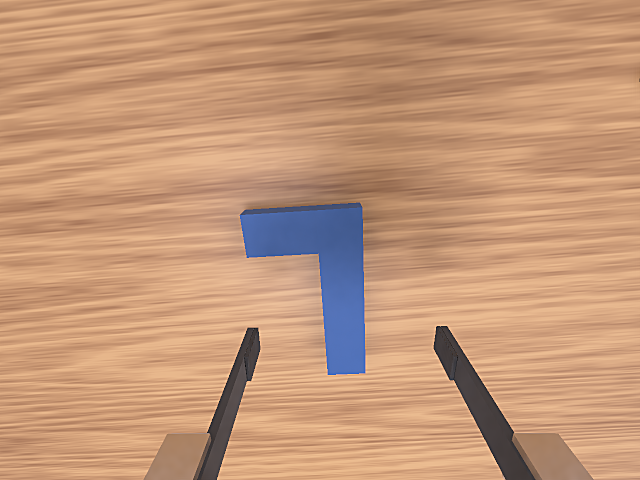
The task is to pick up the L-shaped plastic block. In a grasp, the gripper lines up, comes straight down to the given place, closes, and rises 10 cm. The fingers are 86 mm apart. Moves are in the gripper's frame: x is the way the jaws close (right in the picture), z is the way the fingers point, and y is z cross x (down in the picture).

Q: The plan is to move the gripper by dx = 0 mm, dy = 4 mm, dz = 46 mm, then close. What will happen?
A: It's held firmly, and lifts cleanly.

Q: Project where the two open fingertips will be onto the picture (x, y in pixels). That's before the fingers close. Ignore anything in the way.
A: (274, 295) and (408, 294)

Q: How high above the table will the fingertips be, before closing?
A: 5 mm
